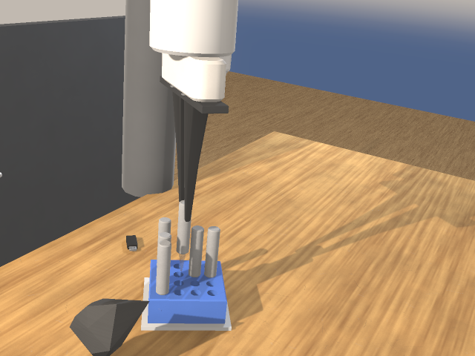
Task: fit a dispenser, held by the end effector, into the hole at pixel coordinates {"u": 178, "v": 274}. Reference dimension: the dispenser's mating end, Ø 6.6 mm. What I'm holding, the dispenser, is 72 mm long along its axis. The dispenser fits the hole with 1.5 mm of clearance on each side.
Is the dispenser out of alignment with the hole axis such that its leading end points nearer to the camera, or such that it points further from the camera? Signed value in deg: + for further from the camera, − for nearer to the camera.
0
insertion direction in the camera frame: [-0.09, 0.92, 0.37]
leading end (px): (181, 271)
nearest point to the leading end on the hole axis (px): (179, 267)
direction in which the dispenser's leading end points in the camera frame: [-0.09, 0.92, 0.37]
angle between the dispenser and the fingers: 3 degrees
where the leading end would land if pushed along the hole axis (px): (180, 278)
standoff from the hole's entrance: 8.1 mm
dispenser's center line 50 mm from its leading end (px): (184, 224)

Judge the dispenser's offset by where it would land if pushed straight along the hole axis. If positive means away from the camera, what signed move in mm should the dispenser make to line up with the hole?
+7.0 mm
